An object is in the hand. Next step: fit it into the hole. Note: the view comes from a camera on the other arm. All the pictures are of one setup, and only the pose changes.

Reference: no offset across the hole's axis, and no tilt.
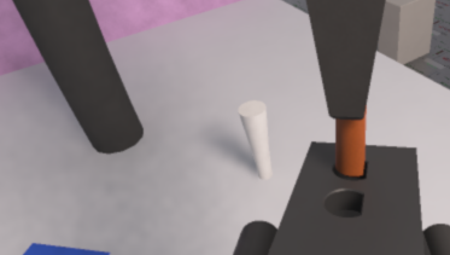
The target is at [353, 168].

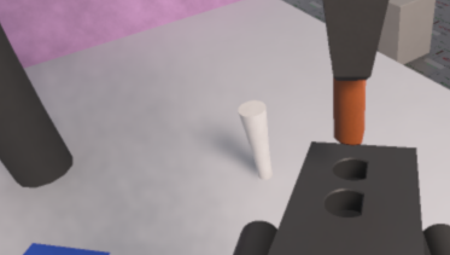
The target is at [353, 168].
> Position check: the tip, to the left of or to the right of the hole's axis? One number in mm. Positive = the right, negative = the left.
-0.5
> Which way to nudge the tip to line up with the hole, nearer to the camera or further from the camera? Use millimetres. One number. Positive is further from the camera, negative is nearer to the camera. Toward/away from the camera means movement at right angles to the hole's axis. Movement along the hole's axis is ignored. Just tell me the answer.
2.4
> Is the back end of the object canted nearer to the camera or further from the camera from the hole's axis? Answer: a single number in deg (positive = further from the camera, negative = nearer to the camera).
1.4
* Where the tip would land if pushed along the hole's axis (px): [351, 172]
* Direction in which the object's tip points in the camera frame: [0.02, 0.89, 0.46]

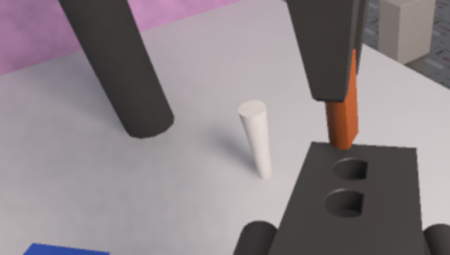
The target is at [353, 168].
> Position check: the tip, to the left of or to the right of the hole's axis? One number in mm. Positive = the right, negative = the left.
-2.8
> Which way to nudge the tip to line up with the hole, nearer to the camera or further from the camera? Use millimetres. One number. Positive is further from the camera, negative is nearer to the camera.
-14.7
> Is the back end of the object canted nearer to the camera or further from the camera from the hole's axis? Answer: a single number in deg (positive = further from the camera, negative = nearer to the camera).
-13.1
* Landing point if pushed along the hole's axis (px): [345, 146]
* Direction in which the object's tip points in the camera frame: [0.09, 0.74, 0.66]

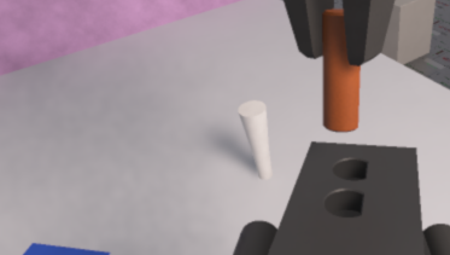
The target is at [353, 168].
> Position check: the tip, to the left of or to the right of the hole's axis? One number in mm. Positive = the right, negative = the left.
-3.9
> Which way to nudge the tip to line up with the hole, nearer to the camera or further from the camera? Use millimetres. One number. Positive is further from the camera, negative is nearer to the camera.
-0.4
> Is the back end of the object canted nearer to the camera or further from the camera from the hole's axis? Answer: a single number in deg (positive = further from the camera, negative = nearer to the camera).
5.3
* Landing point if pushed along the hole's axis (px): [341, 167]
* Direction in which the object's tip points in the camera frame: [0.00, 0.92, 0.40]

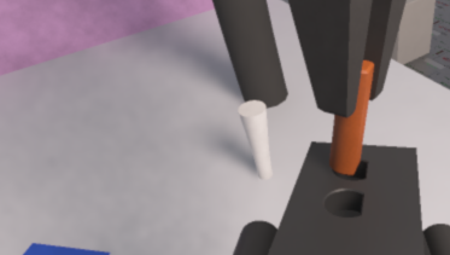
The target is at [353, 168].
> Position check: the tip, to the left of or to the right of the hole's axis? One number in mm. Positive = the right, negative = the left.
-2.1
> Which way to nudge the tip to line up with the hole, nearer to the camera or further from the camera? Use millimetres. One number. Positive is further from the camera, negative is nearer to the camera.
-0.1
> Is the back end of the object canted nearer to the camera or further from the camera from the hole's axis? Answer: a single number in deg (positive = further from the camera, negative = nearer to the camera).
0.7
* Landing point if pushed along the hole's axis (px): [346, 168]
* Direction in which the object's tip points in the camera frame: [-0.09, 0.88, 0.48]

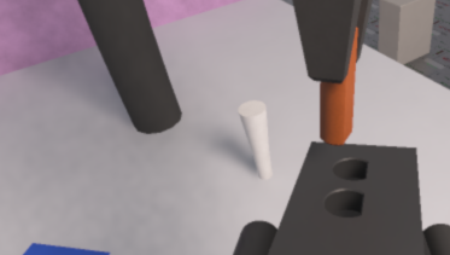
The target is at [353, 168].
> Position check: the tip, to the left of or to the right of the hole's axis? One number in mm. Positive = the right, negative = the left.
-4.9
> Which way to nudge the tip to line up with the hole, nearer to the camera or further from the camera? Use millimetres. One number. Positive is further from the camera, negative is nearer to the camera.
-0.9
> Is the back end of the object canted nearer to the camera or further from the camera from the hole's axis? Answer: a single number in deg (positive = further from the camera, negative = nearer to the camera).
-0.1
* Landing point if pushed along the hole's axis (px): [337, 167]
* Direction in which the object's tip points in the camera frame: [-0.02, 0.87, 0.49]

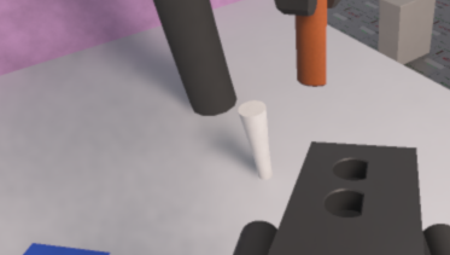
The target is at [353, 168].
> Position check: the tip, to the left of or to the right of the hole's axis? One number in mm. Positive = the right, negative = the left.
-11.6
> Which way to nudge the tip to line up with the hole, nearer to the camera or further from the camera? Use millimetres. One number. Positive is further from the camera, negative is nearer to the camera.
-8.4
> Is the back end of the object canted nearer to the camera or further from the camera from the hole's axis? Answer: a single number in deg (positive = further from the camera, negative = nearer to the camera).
1.5
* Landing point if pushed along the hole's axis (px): [317, 155]
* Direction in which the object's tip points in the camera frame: [0.00, 0.89, 0.46]

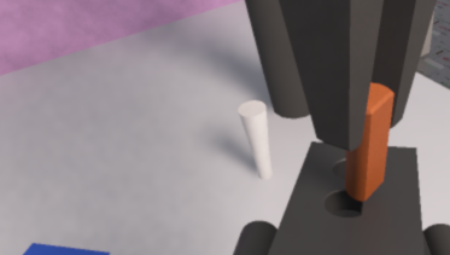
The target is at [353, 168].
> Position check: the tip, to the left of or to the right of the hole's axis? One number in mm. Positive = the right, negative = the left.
3.5
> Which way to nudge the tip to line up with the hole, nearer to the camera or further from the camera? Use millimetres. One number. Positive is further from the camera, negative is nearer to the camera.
12.7
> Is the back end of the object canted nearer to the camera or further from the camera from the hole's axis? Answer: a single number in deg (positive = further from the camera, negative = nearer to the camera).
-16.9
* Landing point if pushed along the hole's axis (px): [364, 192]
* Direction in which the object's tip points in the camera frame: [0.02, 0.70, 0.72]
